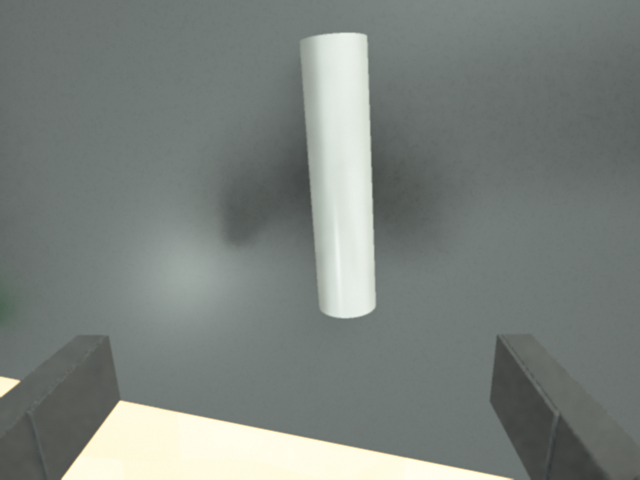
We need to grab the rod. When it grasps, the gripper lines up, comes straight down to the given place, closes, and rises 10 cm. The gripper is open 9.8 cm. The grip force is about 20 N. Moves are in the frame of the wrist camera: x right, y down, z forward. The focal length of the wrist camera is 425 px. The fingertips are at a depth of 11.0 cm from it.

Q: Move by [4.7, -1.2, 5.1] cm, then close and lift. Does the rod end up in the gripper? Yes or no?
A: Yes

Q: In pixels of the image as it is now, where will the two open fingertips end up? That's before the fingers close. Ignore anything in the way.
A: [302, 296] and [563, 294]

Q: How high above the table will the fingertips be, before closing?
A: 0.7 cm

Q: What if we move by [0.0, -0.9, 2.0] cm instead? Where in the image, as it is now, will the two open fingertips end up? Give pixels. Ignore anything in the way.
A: [145, 321] and [466, 320]
